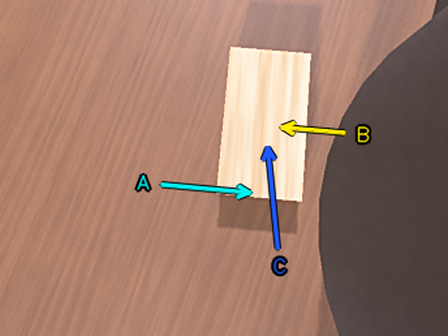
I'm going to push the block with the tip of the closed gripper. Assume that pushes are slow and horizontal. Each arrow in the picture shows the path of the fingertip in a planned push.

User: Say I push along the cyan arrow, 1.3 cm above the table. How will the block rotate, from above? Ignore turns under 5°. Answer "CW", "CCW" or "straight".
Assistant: CCW

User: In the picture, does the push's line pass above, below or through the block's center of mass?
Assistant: Below it

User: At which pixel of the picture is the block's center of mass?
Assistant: (264, 123)
